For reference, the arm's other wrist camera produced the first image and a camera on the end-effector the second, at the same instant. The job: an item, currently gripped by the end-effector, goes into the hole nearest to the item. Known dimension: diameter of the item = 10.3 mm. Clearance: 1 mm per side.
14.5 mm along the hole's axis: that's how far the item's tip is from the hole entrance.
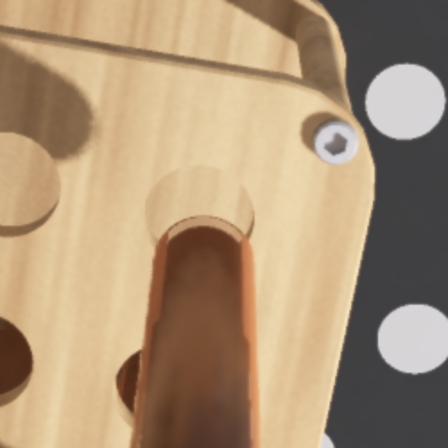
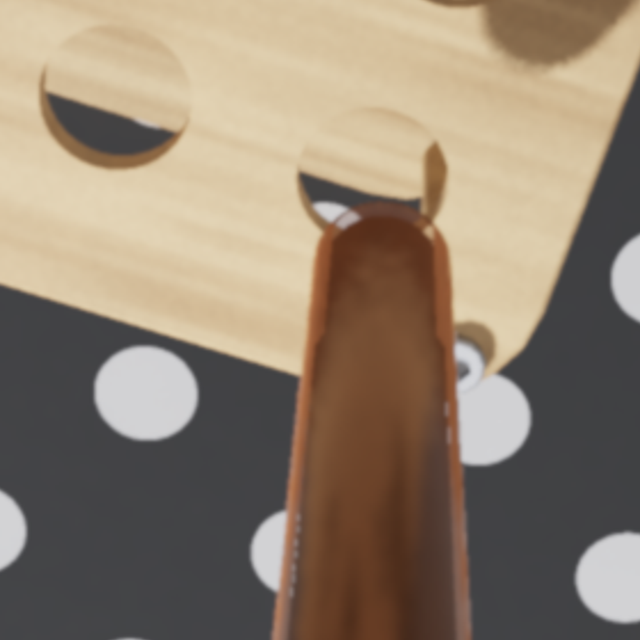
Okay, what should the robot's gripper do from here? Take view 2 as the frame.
Shift the item 0.001 m left and 0.001 m towards the camera. Then guide it straight in.
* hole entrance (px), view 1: [198, 217]
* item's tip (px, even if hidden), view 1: [203, 259]
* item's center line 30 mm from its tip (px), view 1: [197, 398]
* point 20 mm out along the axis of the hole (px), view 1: [194, 291]
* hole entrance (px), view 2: [372, 179]
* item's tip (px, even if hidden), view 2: [382, 261]
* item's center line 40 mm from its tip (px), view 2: [374, 538]
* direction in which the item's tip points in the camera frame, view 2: [0.02, -0.29, 0.96]
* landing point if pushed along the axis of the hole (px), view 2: [384, 190]
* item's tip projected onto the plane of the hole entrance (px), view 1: [206, 208]
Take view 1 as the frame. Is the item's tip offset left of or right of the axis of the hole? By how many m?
right, 0.001 m
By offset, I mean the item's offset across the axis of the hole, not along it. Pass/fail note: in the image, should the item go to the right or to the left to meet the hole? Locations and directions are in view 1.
To the left
